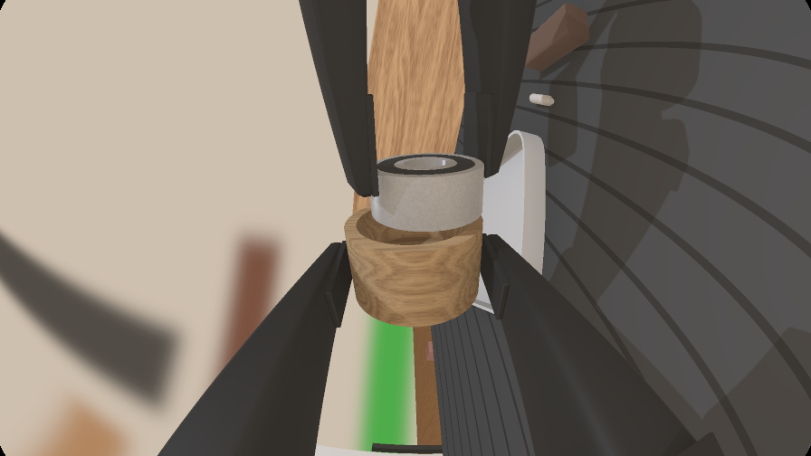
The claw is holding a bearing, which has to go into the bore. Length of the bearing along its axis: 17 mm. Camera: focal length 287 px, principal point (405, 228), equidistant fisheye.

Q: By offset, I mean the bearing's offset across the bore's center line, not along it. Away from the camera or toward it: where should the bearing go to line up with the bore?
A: Toward it
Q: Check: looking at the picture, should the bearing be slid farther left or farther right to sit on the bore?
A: Farther left
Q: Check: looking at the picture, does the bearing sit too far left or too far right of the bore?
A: Too far right
